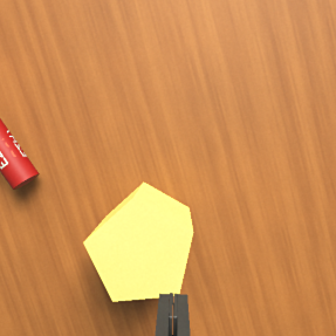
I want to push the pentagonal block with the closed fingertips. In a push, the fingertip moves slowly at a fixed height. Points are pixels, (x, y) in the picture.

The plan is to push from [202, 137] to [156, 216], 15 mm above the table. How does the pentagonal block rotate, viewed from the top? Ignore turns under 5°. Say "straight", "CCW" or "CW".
straight
